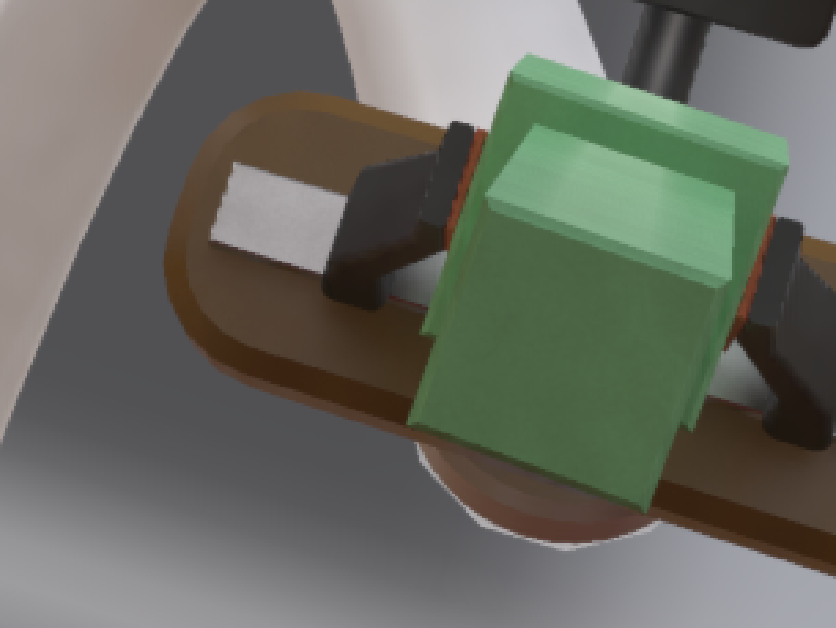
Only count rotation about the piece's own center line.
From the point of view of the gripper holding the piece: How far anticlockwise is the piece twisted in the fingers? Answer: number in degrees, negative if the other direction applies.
3
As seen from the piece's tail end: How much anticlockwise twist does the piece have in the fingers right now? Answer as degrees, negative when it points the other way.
3
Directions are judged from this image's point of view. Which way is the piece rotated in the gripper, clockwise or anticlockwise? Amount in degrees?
3° clockwise
